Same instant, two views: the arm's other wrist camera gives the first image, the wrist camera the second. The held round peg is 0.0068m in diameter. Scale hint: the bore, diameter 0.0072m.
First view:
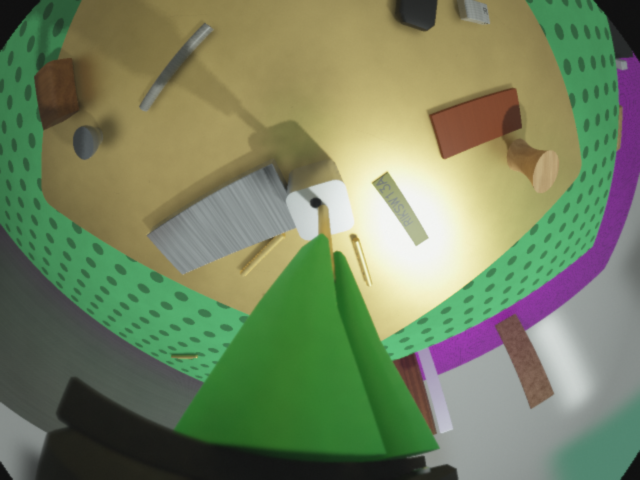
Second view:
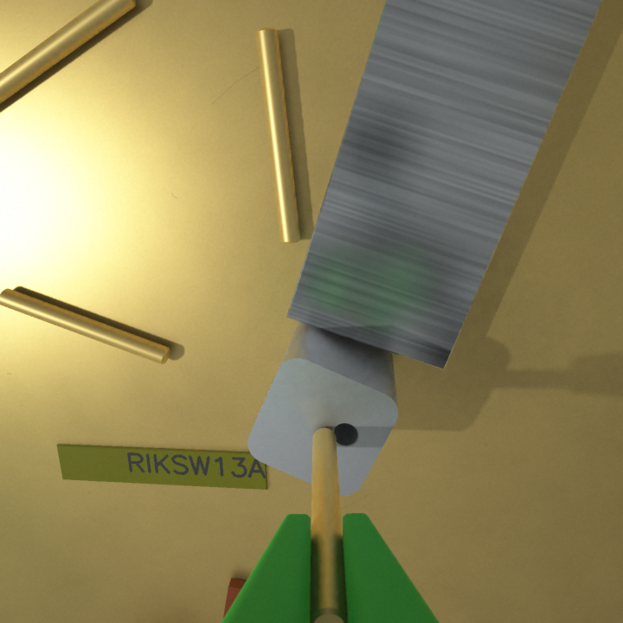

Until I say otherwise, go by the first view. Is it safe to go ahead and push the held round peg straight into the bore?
Not yet. Swing the held round peg's back end 3° right and 5° to the far side, pivoting on its leading end. Shift the held round peg 0.38 cm left and 0.48 cm to the near side. Then slide it straight in.
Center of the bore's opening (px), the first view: [315, 203]
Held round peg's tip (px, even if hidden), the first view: [323, 209]
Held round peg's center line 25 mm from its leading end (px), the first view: [324, 230]
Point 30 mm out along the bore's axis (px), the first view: [319, 231]
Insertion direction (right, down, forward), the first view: [-0.06, -0.65, 0.75]
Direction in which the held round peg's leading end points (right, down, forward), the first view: [0.00, -0.60, 0.80]
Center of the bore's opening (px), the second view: [345, 435]
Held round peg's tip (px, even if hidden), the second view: [324, 437]
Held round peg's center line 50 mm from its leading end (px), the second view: [327, 564]
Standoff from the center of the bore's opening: 0.04 cm
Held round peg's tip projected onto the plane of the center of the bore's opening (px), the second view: [324, 436]
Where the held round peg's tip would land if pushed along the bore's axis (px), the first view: [323, 209]
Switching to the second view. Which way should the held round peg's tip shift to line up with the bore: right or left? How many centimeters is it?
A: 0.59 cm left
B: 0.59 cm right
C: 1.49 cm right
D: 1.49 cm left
B
